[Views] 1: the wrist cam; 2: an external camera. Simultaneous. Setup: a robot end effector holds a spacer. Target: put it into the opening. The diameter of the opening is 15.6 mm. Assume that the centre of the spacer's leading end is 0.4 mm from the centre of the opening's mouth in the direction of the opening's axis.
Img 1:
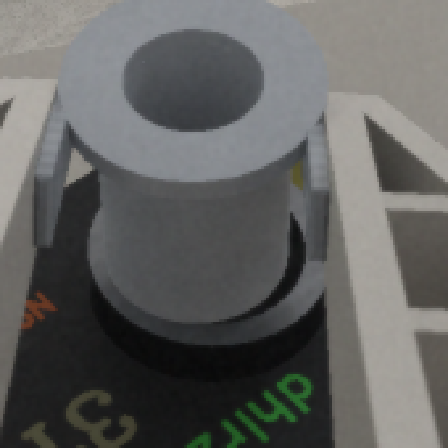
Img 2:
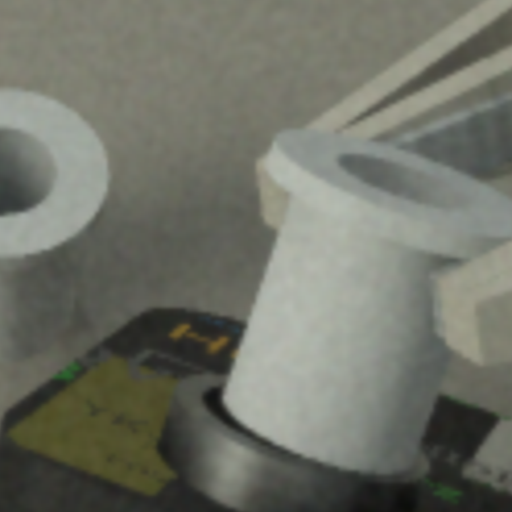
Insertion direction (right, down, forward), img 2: [-0.26, 0.94, 0.23]
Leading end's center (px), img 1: (196, 249)

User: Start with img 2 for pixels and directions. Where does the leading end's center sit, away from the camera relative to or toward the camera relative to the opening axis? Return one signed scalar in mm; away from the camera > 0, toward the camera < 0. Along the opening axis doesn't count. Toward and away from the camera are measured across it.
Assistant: 0
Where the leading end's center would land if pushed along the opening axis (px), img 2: (316, 433)

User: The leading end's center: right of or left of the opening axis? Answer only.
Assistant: Right
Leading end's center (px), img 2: (318, 428)
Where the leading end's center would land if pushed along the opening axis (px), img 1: (195, 252)
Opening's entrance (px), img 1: (210, 247)
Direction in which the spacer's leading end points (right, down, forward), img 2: [-0.29, 0.92, 0.25]
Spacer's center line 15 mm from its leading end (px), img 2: (383, 244)
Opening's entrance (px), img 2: (301, 426)

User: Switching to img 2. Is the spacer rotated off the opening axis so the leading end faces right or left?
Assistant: Left

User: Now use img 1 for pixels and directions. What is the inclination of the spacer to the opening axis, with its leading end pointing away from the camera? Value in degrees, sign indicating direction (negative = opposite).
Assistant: 1

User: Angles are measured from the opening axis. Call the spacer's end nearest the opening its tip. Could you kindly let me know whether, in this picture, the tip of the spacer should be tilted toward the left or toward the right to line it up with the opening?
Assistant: The tip should be tilted toward the left.

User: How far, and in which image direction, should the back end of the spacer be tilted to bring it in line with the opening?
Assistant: 2° to the right
